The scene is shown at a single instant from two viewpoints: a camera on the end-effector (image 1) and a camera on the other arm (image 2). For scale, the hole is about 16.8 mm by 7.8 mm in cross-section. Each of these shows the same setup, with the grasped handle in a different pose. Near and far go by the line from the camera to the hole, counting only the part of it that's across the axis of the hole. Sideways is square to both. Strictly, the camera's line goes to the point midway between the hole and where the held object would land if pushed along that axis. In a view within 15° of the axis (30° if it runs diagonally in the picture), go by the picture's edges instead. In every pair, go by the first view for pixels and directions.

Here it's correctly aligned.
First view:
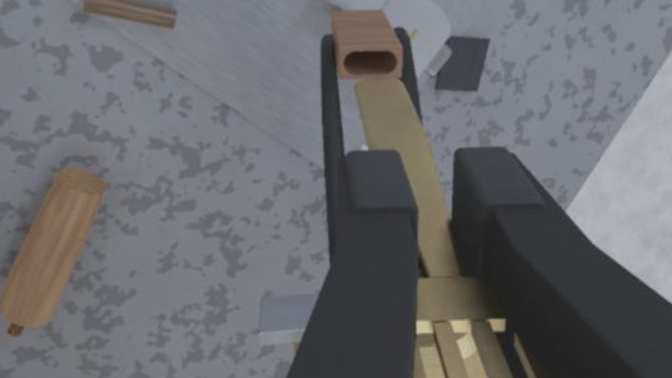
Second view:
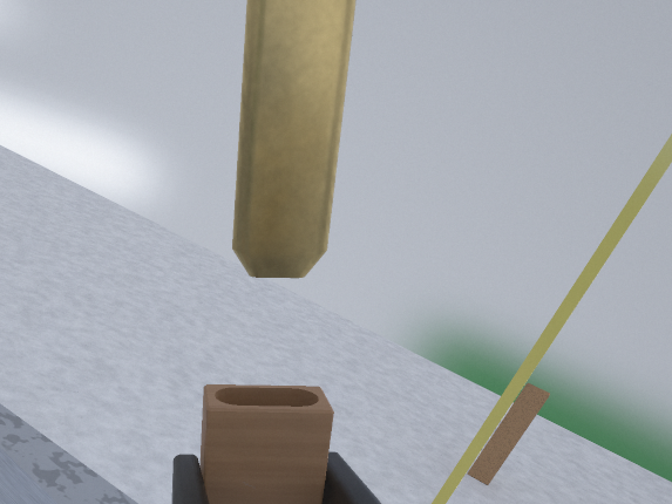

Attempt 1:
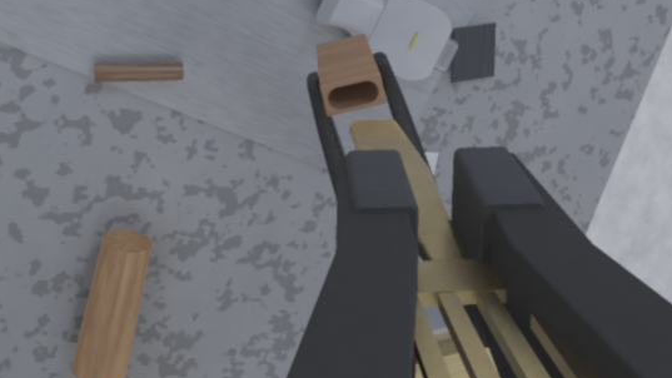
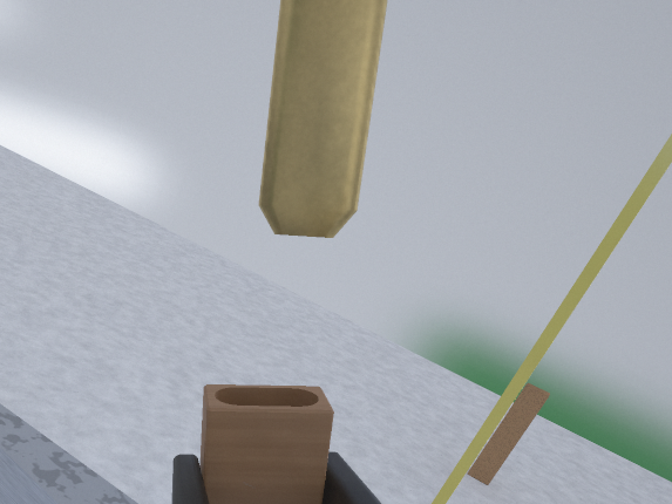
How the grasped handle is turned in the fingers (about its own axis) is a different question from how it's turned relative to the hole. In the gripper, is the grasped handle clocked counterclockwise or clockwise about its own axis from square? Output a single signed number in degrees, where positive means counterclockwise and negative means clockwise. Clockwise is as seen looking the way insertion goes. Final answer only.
0

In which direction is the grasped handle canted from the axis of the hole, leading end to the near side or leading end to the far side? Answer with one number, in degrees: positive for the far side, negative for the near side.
+9

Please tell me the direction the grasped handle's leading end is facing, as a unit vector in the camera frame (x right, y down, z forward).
[-0.02, -0.12, 0.99]

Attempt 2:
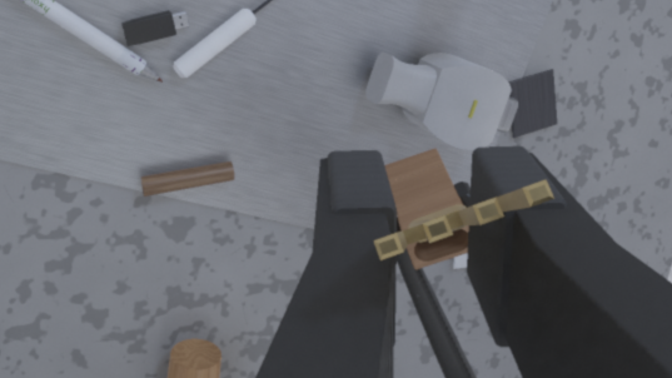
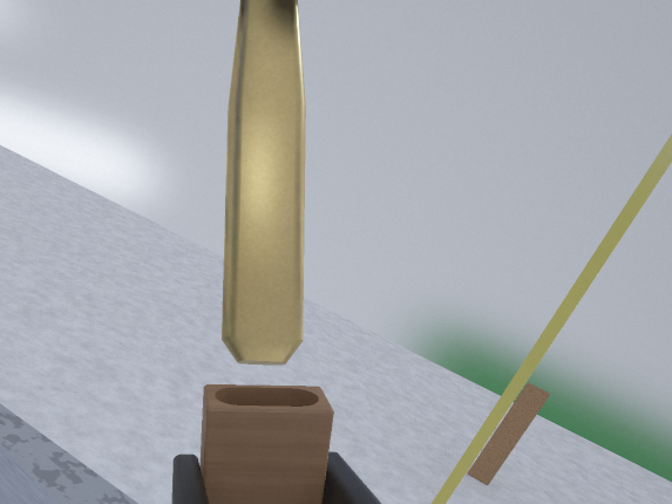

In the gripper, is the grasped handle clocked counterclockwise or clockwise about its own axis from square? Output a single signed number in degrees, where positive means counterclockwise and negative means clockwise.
+18

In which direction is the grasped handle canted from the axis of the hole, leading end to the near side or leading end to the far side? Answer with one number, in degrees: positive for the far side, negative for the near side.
+32

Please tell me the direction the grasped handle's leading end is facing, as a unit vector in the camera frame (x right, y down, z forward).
[0.17, 0.24, 0.96]
